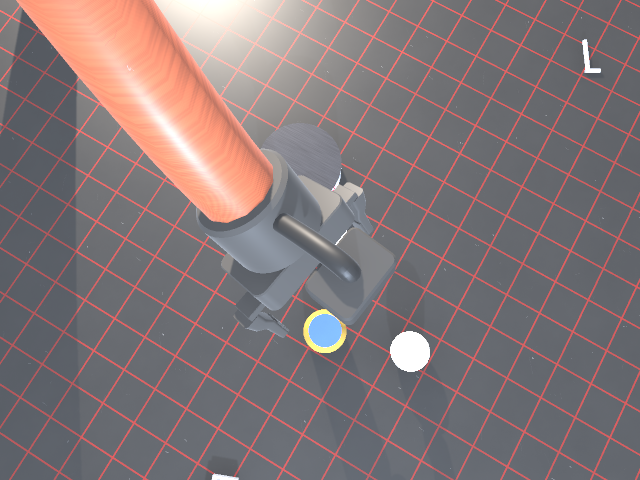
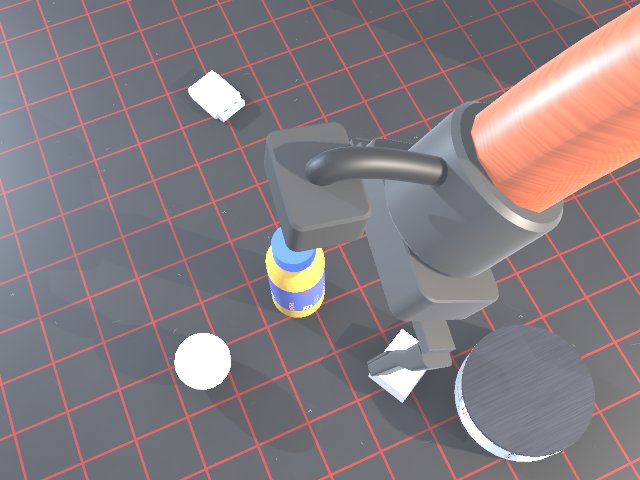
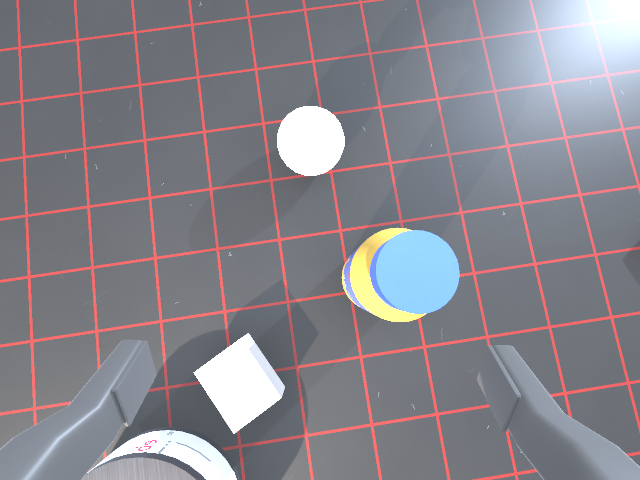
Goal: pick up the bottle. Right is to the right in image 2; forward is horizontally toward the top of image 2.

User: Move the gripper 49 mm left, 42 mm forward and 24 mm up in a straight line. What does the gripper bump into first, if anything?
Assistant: Nothing
